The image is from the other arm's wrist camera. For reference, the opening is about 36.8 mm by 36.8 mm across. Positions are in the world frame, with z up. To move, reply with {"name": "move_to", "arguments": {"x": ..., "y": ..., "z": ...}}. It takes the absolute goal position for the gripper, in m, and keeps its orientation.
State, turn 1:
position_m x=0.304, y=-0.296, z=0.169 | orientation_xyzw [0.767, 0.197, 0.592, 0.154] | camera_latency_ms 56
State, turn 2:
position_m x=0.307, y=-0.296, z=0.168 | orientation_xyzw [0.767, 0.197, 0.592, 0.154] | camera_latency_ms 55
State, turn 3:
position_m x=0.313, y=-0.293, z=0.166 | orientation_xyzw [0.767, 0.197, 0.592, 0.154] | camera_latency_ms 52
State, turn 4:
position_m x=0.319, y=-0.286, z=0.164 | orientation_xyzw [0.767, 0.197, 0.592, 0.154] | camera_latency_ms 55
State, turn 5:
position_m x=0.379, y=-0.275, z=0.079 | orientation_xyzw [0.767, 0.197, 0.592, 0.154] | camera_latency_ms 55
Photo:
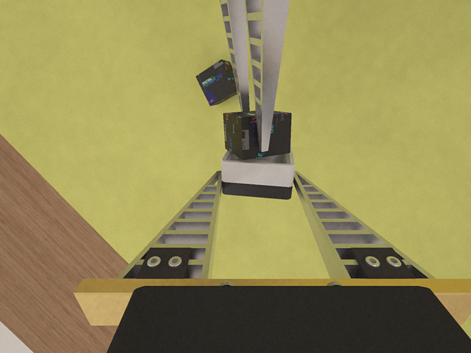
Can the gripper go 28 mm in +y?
{"name": "move_to", "arguments": {"x": 0.379, "y": -0.247, "z": 0.079}}
